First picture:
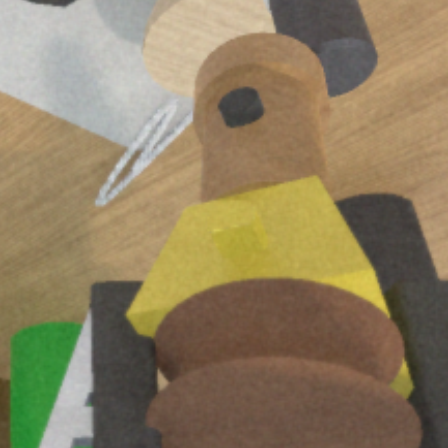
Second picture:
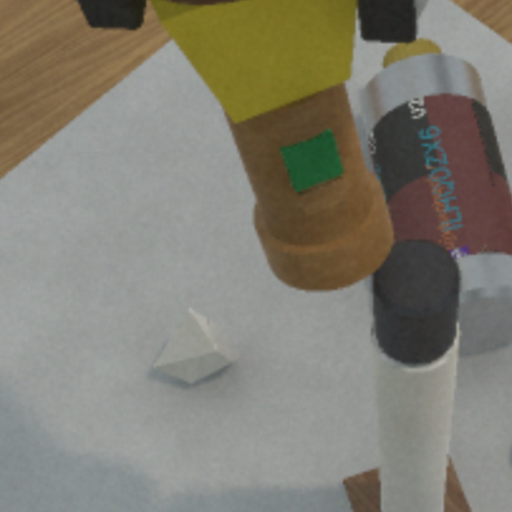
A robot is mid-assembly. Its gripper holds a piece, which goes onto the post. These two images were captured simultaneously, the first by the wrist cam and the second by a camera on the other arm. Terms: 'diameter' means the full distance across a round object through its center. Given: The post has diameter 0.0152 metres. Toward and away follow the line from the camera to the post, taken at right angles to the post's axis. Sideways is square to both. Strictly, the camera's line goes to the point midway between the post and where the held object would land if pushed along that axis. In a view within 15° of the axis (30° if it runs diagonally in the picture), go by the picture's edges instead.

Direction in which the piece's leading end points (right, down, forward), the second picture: [0.14, 0.59, 0.80]
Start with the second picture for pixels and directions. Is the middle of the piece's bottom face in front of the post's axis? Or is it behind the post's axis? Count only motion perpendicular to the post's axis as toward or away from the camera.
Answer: Behind
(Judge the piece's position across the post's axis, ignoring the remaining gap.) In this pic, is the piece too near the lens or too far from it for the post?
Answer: Too far
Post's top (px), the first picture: [334, 74]
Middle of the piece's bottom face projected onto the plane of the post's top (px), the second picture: [331, 258]
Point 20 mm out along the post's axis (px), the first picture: [363, 166]
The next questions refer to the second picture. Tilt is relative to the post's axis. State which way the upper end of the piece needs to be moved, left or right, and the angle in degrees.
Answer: Right, 9.0 degrees
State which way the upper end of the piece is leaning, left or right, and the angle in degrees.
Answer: Left, 9.0 degrees
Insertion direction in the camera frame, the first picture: [-0.04, -0.84, 0.54]
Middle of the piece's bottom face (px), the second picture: [330, 245]
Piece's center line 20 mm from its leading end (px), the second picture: [301, 152]
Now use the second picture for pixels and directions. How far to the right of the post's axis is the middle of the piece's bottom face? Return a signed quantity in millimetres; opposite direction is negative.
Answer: -14.2
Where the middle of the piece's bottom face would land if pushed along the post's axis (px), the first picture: [254, 68]
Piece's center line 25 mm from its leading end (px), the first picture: [263, 184]
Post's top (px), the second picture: [416, 274]
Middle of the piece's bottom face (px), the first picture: [258, 87]
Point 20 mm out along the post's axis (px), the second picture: [417, 210]
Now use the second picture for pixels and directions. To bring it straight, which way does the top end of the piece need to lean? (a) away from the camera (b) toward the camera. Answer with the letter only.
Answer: b
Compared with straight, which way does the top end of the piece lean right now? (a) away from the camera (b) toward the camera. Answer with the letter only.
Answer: a
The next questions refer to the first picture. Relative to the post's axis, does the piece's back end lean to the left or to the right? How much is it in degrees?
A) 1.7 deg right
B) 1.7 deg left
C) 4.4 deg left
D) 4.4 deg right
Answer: C
